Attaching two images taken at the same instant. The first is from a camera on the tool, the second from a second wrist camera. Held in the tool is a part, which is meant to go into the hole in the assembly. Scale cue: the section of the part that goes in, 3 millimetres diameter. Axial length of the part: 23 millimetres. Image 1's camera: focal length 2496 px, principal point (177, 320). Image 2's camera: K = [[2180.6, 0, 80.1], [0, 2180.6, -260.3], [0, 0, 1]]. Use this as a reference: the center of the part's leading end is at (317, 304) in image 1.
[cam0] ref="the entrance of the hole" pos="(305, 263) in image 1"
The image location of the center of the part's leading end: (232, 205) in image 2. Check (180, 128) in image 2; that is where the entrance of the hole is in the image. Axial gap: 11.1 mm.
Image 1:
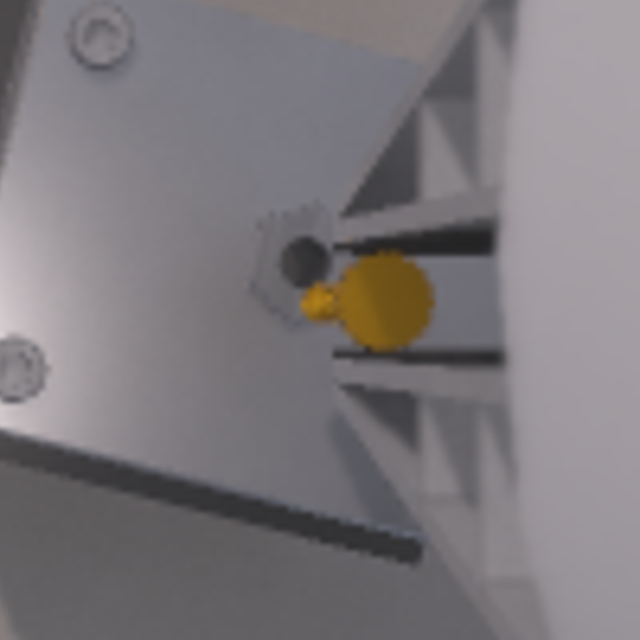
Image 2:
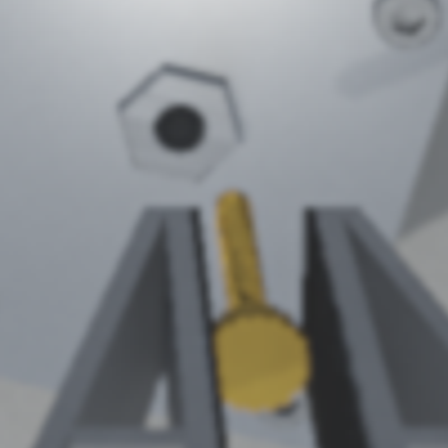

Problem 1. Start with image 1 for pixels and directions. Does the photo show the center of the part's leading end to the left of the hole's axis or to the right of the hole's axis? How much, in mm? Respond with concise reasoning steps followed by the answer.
Tip at (317, 304), hole at (305, 263)
Gap along the axis ≈ 11.1 mm
Pushed straight in, it lands at (292, 307)
Its miss has a component of 13.2 px to the left
Scale that way ≈ 11.52 px/mm
Offset = 13.2 / 11.52 = 1.1 mm
Answer: left, 1.1 mm
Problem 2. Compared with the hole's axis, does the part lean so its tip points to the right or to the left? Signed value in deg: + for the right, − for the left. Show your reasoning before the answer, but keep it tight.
Tip at (317, 304)
20 mm back along its center line: (376, 302)
If it were straight, that would be at (371, 297)
The difference has a component of 4.8 px to the right
At about 13.41 px/mm, that's 4.8 / 13.41 = 0.4 mm
Its rear end leans asin(0.4 / 20) = 1° that way, so its tip points to the left
Answer: -1
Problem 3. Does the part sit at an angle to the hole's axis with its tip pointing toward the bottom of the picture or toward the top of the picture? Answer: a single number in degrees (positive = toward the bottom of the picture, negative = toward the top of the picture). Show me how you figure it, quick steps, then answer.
Tip at (317, 304)
20 mm back along its center line: (376, 302)
If it were straight, that would be at (371, 297)
The difference has a component of 4.5 px toward the bottom of the picture
At about 13.69 px/mm, that's 4.5 / 13.69 = 0.3 mm
Its rear end leans asin(0.3 / 20) = 1° that way, so its tip points toward the top of the picture
Answer: -1
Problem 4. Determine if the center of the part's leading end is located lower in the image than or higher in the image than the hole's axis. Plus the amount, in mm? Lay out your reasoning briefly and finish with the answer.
Tip at (317, 304), hole at (305, 263)
Gap along the axis ≈ 11.1 mm
Pushed straight in, it lands at (292, 307)
Its miss has a component of 43.8 px toward the bottom of the picture
Scale that way ≈ 11.71 px/mm
Offset = 43.8 / 11.71 = 3.7 mm
Answer: lower, 3.7 mm
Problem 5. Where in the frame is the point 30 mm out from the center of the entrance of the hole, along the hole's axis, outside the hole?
(383, 247)
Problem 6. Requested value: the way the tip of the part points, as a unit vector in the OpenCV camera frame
[-0.16, 0.00, 0.99]
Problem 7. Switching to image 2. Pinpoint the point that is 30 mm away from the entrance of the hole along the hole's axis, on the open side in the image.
(192, 319)
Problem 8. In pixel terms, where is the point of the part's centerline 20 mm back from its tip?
(252, 339)
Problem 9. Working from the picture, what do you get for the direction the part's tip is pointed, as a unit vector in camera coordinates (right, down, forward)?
[0.00, -0.25, 0.97]
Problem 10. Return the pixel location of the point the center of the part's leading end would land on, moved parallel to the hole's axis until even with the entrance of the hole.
(225, 141)
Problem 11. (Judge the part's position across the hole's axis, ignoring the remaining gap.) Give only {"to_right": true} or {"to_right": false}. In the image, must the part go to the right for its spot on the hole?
{"to_right": false}
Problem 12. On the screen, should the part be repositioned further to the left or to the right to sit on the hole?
It should be repositioned further to the left.
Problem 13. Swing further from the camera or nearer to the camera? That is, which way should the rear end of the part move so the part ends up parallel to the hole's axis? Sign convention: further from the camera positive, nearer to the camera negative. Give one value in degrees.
1
